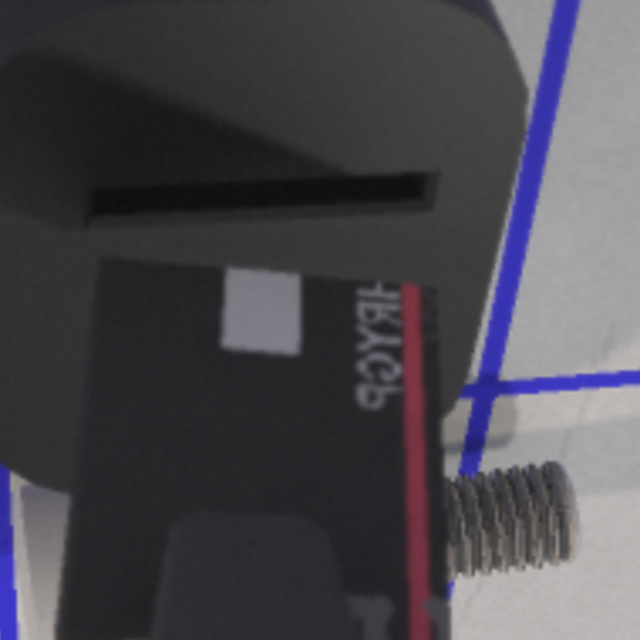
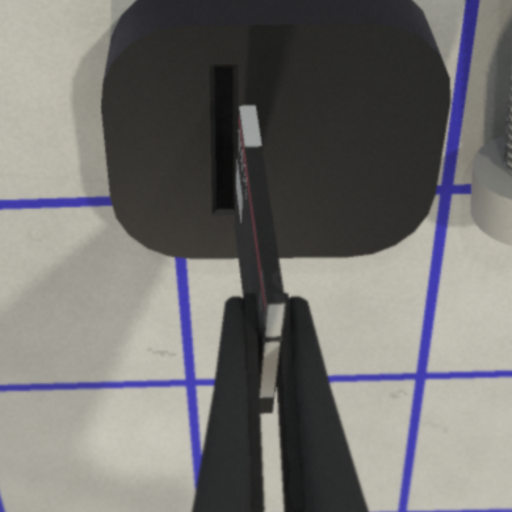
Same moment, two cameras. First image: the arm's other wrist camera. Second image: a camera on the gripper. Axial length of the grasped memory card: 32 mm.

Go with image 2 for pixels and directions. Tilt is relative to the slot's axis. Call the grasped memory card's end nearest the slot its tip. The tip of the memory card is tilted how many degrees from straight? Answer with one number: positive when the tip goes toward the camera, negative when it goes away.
+11°
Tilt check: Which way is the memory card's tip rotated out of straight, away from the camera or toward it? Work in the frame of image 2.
The tip is rotated 11° toward the camera.
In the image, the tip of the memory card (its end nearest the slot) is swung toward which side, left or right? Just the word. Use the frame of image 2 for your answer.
left
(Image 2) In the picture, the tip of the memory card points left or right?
left
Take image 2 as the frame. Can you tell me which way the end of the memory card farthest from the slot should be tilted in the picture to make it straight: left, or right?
Left
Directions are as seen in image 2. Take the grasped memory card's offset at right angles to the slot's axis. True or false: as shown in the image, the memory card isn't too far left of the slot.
True
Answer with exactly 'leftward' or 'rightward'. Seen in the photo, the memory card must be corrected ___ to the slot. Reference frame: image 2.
leftward
